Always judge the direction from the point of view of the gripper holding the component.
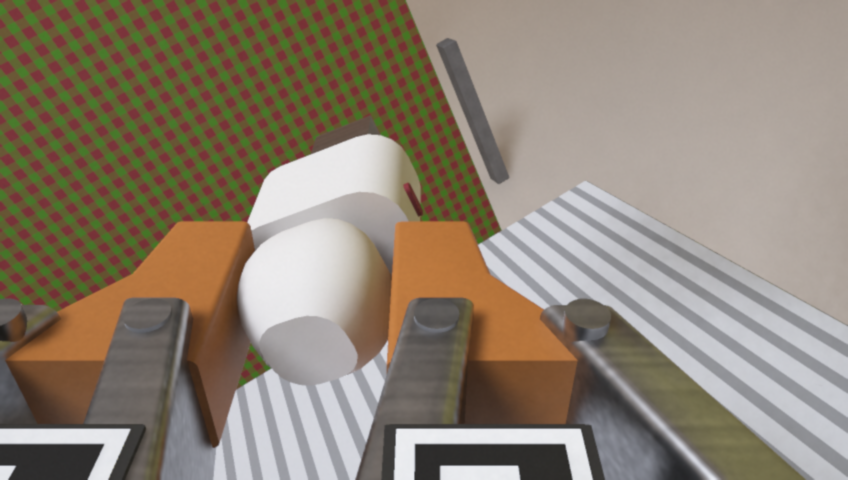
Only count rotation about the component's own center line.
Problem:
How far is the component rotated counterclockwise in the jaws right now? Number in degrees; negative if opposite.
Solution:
23
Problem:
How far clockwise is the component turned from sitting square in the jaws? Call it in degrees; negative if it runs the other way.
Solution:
-23
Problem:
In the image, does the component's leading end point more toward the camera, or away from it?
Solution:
Away
